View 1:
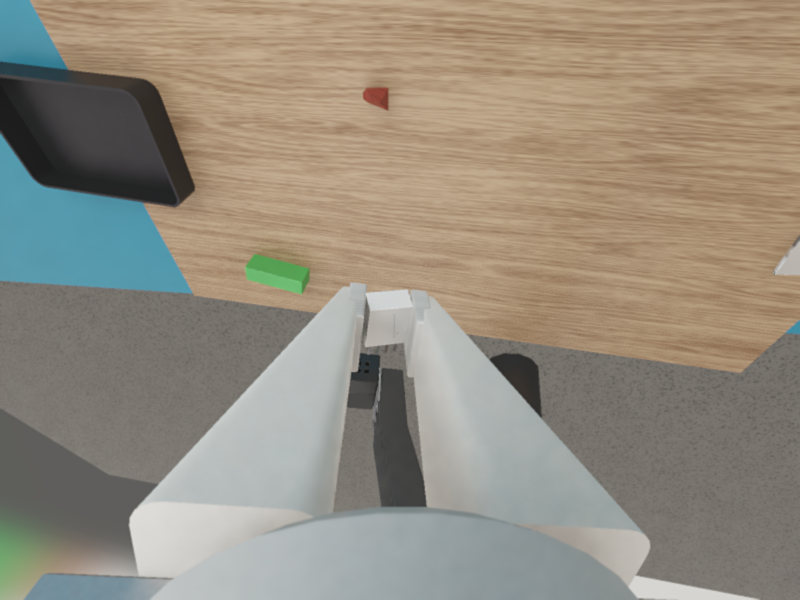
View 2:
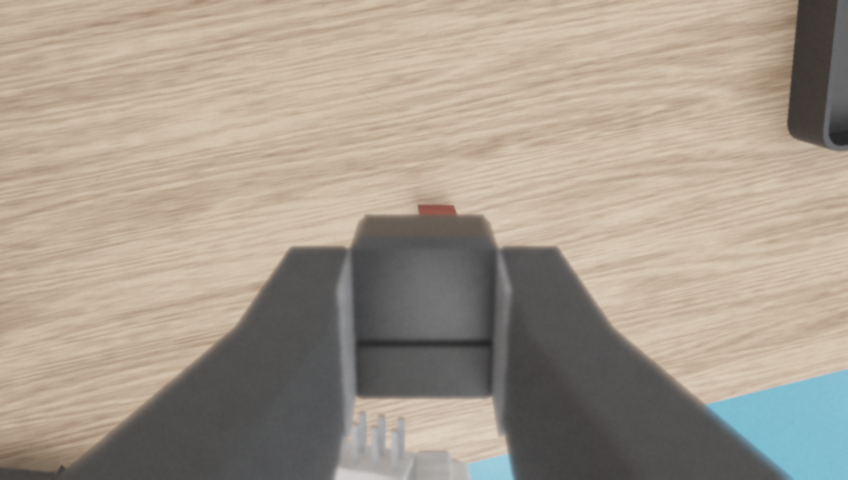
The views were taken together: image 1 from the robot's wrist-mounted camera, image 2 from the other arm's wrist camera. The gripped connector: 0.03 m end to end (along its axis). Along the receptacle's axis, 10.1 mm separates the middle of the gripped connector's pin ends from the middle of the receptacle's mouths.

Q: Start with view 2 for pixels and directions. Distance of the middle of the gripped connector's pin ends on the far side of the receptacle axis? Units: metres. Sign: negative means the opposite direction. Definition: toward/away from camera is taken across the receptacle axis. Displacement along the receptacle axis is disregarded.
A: 0.0037
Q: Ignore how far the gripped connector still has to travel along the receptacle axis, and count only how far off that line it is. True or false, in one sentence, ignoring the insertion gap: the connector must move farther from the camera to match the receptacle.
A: False, it must not move farther from the camera.
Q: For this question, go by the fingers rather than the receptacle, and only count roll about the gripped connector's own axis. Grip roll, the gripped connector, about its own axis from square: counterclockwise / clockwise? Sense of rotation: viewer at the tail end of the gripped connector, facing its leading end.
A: Counterclockwise
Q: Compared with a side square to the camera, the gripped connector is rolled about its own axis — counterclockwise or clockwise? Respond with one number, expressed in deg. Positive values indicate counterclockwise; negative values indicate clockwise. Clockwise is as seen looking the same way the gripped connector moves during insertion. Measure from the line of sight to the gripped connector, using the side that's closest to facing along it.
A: 20
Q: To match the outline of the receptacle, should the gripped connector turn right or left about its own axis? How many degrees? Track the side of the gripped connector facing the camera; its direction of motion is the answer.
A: 15 deg right
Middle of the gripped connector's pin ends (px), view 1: [380, 348]
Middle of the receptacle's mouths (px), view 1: [354, 366]
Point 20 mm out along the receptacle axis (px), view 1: [357, 337]
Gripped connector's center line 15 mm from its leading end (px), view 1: [384, 325]
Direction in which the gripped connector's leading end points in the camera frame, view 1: [-0.14, 0.65, 0.74]
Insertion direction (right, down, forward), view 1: [-0.14, 0.65, 0.74]
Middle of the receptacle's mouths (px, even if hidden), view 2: [423, 376]
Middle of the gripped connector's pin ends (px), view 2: [368, 419]
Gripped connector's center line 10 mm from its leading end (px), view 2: [369, 469]
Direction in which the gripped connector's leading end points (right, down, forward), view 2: [0.00, -0.95, -0.32]
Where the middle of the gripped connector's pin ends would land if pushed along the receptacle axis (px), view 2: [366, 366]
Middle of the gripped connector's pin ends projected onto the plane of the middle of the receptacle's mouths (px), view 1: [377, 361]
